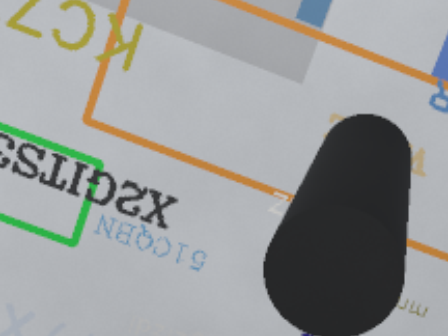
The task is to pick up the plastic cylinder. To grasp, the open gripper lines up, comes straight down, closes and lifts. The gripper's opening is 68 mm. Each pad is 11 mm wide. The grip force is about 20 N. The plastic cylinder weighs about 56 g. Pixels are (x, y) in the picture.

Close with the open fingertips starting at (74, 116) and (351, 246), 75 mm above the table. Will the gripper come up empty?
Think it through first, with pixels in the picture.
Way in: a finger hits the plastic cylinder at (382, 269).
Answer: Yes
